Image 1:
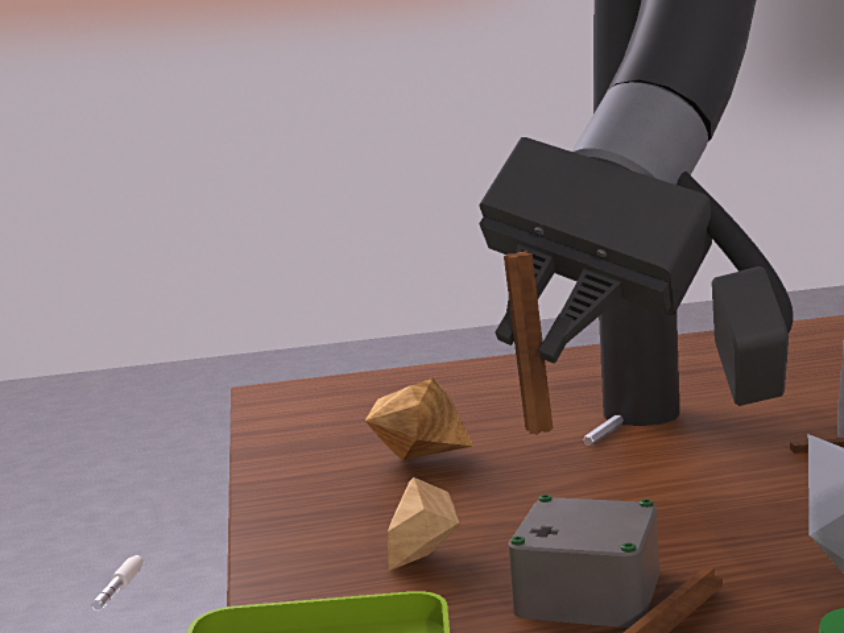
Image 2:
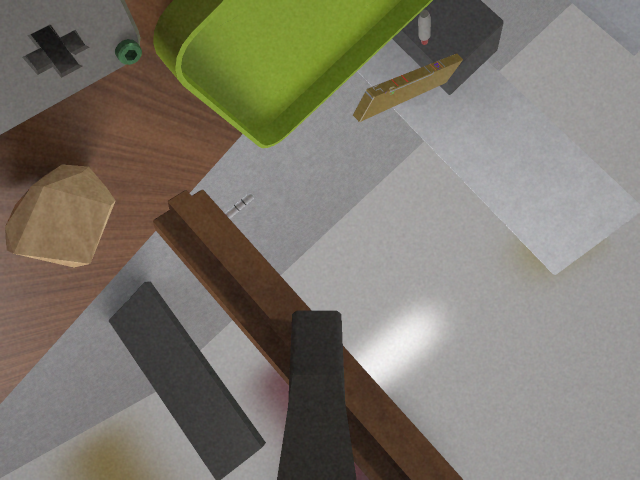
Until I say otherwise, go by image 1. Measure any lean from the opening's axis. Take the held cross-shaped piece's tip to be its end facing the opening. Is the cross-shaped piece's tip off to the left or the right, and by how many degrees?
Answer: The right, 3.2°
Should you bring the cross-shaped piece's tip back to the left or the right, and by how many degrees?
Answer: The left, 3.2°
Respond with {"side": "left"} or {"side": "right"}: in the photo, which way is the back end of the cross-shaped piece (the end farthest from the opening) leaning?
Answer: {"side": "left"}
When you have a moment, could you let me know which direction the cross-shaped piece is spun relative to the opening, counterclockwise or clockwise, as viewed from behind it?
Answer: Clockwise
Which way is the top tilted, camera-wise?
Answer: Toward the camera.
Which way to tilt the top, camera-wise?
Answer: Away from the camera.
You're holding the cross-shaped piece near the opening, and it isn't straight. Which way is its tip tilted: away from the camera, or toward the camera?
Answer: away
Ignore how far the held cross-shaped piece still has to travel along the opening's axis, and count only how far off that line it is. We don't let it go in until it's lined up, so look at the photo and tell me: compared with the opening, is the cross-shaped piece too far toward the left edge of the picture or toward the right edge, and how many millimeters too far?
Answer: Toward the right edge, 0.7 mm
